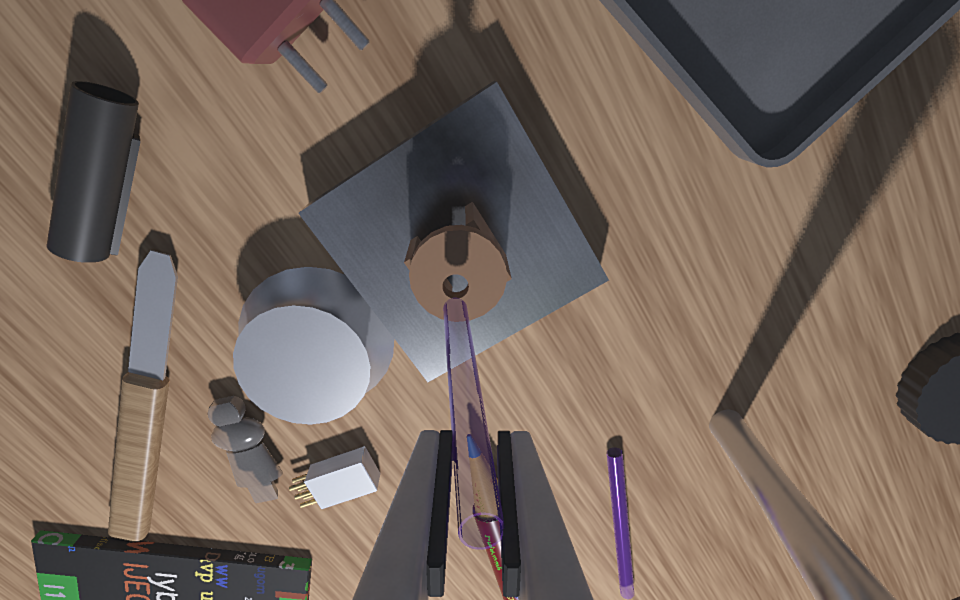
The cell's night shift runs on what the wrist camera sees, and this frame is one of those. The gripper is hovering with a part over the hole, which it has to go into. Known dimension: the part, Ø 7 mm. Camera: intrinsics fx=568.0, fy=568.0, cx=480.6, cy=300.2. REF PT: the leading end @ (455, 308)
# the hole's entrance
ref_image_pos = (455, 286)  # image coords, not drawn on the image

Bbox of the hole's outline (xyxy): [442, 274, 468, 298]
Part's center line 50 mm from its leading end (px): (465, 398)
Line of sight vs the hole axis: 21°
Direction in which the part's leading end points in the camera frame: [-0.09, -0.36, 0.93]
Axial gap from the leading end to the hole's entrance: 1.03 cm
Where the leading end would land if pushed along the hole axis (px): (455, 295)
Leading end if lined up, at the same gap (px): (455, 299)
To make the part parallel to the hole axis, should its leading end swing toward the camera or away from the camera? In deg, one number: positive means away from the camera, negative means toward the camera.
-2
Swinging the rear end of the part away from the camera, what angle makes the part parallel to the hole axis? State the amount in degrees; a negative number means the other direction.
2
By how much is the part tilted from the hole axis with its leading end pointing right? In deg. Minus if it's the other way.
-3
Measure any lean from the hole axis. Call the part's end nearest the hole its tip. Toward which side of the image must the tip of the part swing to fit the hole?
Right
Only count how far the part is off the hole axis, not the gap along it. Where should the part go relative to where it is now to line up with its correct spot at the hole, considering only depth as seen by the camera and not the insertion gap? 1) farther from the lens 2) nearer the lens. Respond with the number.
2
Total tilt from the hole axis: 4°
